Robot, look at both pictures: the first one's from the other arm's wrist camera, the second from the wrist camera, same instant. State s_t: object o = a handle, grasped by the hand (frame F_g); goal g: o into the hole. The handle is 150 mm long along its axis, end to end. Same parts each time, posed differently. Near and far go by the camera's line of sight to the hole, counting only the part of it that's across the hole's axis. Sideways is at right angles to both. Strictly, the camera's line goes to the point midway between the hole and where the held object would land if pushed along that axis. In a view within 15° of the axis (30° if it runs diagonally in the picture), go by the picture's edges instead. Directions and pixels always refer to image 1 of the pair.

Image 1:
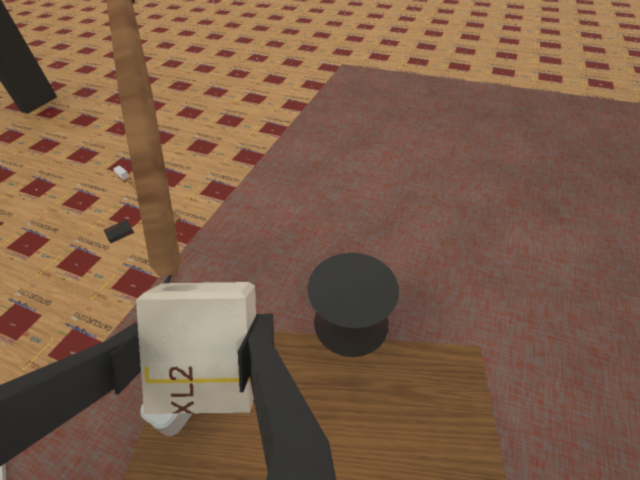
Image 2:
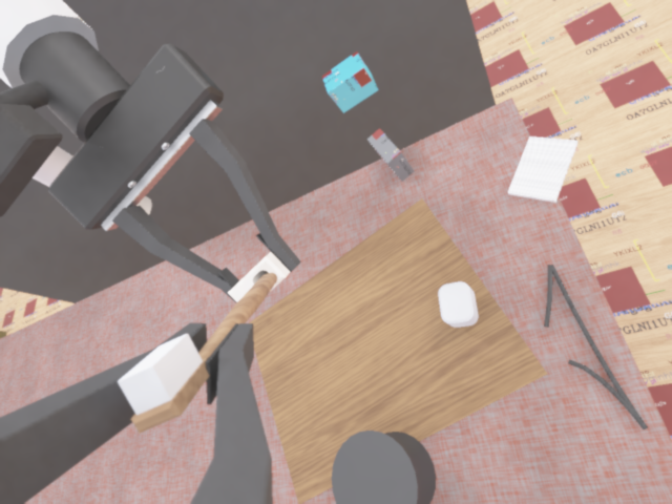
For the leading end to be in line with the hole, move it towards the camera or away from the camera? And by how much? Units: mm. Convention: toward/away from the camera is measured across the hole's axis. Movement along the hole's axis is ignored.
Towards, 5 mm

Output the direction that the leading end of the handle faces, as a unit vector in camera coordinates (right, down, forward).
[0.13, 0.99, 0.10]

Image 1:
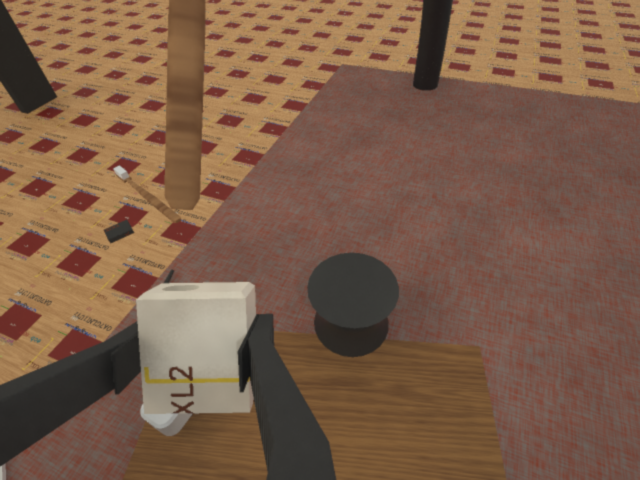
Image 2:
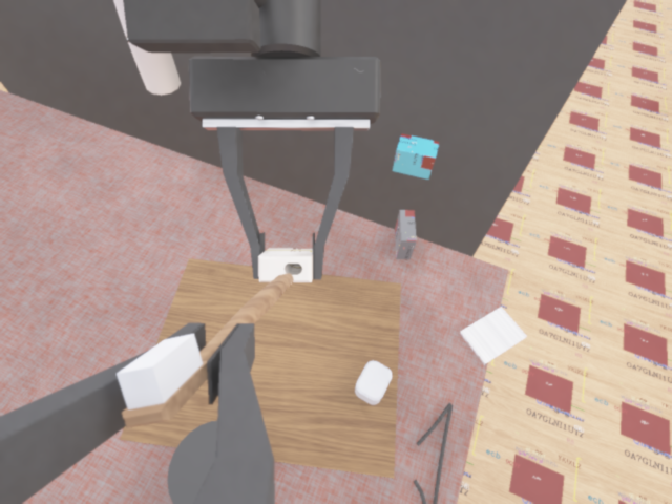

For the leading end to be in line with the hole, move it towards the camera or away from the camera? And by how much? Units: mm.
0 mm

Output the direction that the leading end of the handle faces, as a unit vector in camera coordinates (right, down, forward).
[-0.07, 0.99, 0.11]
